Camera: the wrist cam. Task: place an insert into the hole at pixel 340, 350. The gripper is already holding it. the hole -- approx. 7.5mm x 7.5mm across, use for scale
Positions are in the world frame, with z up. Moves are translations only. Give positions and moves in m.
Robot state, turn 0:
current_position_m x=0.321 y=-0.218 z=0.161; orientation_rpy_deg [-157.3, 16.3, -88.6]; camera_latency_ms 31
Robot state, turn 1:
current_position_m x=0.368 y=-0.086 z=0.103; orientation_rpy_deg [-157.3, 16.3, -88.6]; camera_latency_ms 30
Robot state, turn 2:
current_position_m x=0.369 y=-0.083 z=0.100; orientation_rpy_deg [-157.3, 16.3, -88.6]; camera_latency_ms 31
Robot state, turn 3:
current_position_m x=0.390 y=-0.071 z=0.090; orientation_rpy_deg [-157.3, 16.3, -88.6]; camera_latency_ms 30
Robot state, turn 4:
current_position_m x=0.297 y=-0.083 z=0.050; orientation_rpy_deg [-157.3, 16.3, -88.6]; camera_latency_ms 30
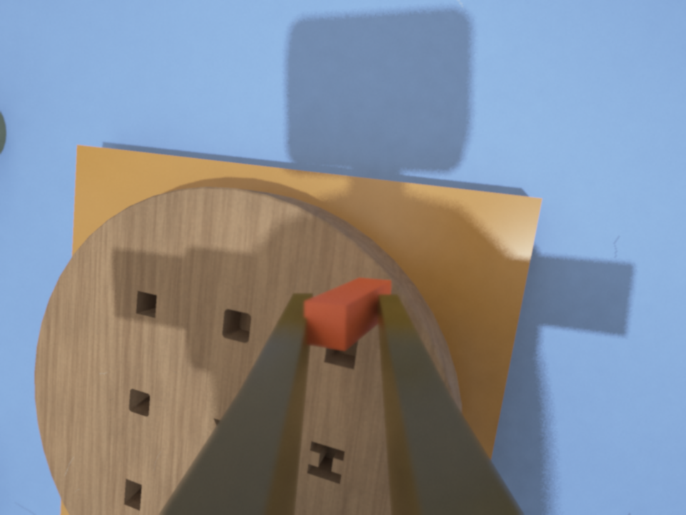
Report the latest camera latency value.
30 ms
